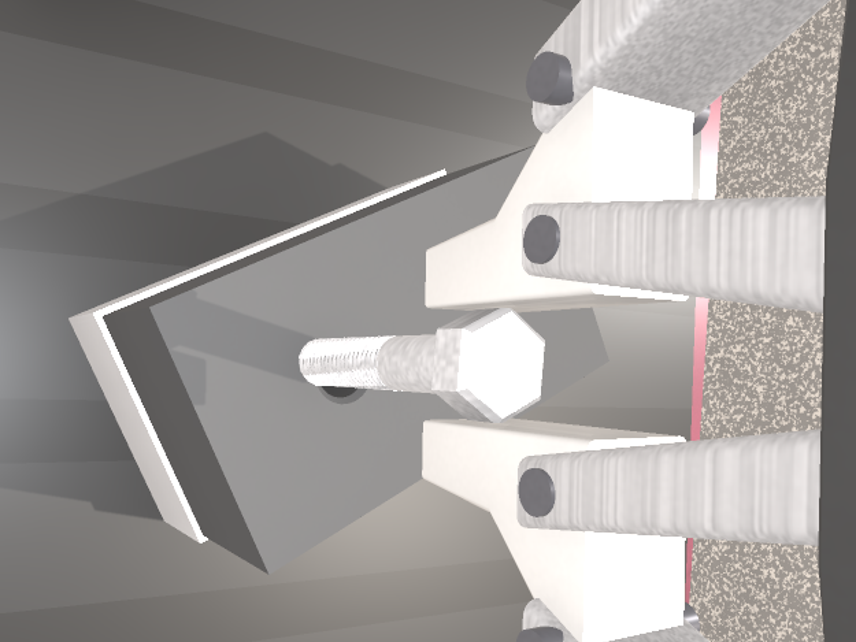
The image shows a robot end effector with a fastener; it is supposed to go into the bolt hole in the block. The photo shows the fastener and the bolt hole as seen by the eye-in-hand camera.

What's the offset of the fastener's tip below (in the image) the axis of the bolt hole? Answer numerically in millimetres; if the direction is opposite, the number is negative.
-1.6

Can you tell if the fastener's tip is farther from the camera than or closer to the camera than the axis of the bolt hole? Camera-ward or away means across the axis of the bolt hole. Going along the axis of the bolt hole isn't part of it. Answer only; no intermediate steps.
closer

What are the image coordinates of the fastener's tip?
(319, 361)

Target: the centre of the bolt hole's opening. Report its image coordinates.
(343, 371)

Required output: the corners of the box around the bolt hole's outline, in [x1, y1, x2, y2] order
[320, 345, 366, 397]

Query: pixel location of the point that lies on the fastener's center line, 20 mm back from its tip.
(380, 363)

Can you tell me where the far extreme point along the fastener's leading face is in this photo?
(339, 362)

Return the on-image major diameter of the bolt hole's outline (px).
52

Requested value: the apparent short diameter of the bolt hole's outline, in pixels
46

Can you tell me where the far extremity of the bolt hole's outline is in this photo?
(366, 372)

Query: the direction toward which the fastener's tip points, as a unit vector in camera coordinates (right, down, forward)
[-0.51, -0.01, 0.86]

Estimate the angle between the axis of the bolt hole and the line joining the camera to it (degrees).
28

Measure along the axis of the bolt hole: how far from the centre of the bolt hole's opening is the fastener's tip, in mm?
1.6 mm

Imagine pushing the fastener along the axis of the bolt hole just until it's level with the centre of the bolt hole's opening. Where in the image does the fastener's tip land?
(314, 361)

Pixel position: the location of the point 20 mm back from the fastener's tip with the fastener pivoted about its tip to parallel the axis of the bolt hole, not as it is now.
(380, 363)

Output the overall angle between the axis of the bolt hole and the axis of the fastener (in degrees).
0
